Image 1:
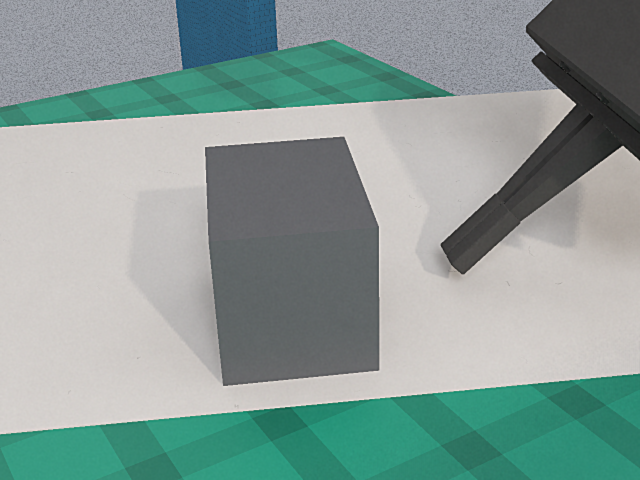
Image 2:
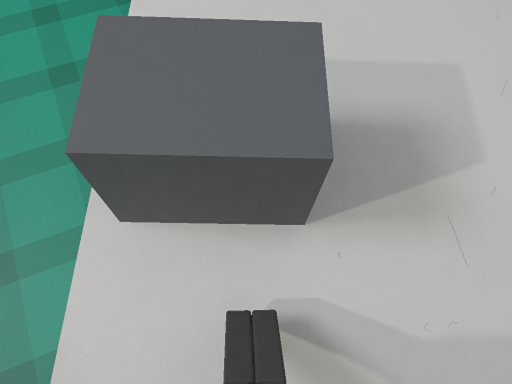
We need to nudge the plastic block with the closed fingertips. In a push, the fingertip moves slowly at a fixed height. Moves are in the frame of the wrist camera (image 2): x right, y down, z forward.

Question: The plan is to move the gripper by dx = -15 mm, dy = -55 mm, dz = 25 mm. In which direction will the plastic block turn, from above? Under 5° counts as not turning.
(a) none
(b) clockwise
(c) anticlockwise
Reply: a
